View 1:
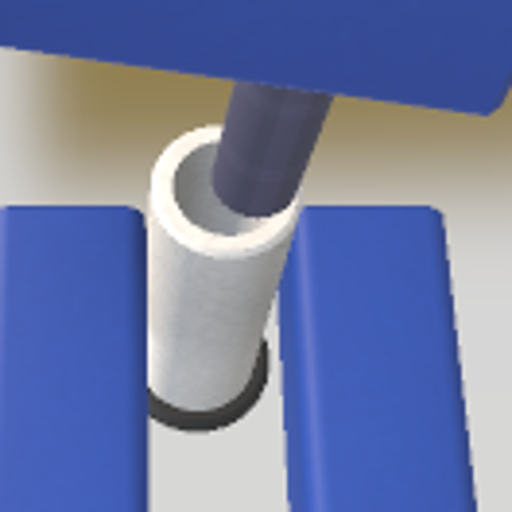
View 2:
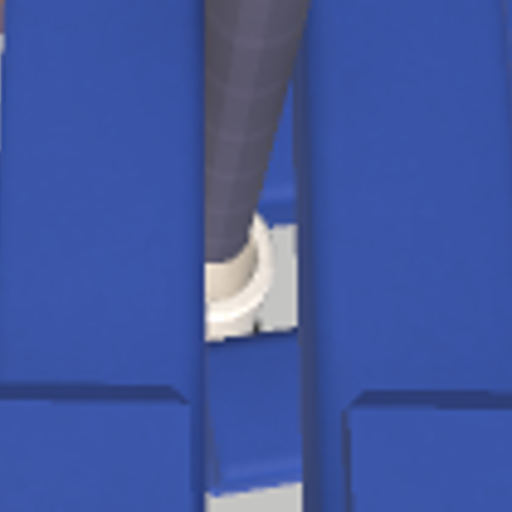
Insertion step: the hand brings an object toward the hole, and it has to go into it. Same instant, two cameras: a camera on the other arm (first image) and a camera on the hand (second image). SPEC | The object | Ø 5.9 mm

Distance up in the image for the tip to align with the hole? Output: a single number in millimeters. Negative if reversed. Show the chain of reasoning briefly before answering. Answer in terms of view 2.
Tip at x=213, y=228, hole at x=211, y=254
Gap along the axis ≈ 1.8 mm
Pushed straight in, it lands at x=212, y=233
Its miss has a component of 21.0 px up in the image
Scale that way ≈ 12.37 px/mm
Offset = 21.0 / 12.37 = 1.7 mm
Answer: -1.7
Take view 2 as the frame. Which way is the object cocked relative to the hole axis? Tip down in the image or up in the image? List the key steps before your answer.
Tip at x=213, y=228
30 mm back along its center line: x=241, y=84
If it were straight, that would be at x=241, y=105
The difference has a component of 20.9 px up in the image
At about 15.13 px/mm, that's 20.9 / 15.13 = 1.4 mm
Its tail end leans asin(1.4 / 30) = 3° that way, so its tip points down in the image
Answer: Down
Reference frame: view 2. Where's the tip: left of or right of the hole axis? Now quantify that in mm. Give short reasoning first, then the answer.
Tip at x=213, y=228, hole at x=211, y=254
Gap along the axis ≈ 1.8 mm
Pushed straight in, it lands at x=212, y=233
Its miss has a component of 1.3 px right
Scale that way ≈ 12.48 px/mm
Offset = 1.3 / 12.48 = 0.1 mm
Answer: Right, 0.1 mm
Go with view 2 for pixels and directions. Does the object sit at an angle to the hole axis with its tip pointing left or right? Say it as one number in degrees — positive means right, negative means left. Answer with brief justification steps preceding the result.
Tip at x=213, y=228
30 mm back along its center line: x=241, y=84
If it were straight, that would be at x=241, y=105
The difference has a component of 0.1 px right
At about 15.9 px/mm, that's 0.1 / 15.9 = 0.0 mm
Its tail end leans asin(0.0 / 30) = 0° that way
Answer: 0
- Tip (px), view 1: x=254, y=179
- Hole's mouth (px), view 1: x=227, y=187
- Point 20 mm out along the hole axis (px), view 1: x=260, y=9
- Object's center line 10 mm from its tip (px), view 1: x=280, y=98
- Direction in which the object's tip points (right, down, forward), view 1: [-0.06, 0.46, 0.89]
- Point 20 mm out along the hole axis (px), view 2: x=228, y=184
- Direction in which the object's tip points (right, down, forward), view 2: [0.00, 0.47, 0.88]
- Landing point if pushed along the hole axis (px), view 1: x=251, y=192
